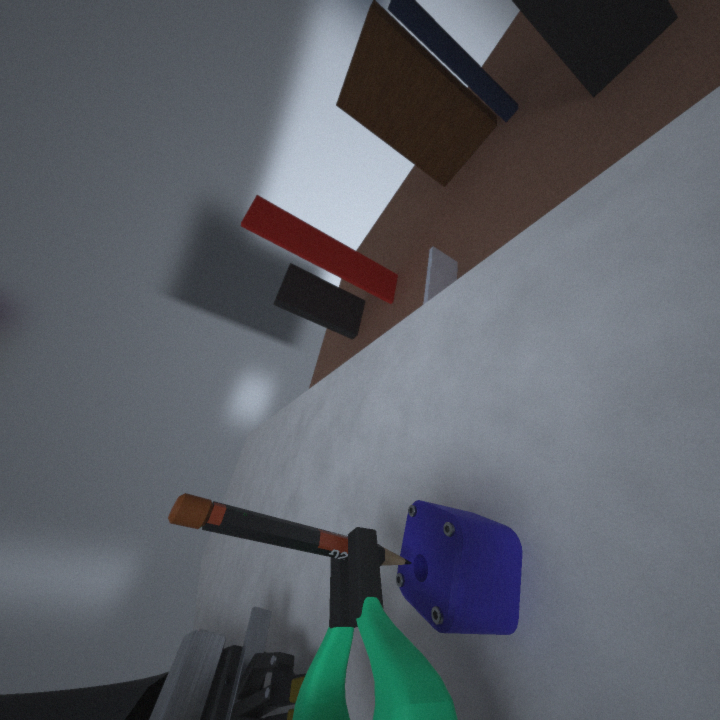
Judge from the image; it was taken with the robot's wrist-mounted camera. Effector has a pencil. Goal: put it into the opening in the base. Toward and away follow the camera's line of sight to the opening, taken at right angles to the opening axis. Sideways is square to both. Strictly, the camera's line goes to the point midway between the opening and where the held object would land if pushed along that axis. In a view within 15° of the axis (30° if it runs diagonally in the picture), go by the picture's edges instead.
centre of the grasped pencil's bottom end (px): (410, 563)
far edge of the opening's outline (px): (413, 566)
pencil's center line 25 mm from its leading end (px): (362, 551)
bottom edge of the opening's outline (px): (420, 582)
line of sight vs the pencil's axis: 43°
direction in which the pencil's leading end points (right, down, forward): [0.78, 0.47, 0.41]
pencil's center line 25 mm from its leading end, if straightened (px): (356, 555)
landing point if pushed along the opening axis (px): (423, 564)
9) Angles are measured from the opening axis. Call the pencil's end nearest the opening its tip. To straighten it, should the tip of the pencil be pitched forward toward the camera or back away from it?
The tip should be pitched forward toward the camera.
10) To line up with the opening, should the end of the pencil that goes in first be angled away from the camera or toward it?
toward
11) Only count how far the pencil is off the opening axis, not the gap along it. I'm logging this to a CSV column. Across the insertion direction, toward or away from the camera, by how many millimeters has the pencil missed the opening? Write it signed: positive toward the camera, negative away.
1.8
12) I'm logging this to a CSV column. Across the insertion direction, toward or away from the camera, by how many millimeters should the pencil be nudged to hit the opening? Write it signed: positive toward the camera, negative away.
-1.8
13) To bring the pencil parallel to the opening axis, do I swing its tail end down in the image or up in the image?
down
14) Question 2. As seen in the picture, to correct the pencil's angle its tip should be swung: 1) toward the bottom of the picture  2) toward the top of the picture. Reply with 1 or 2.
2
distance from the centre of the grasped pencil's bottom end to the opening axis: 2.1 mm
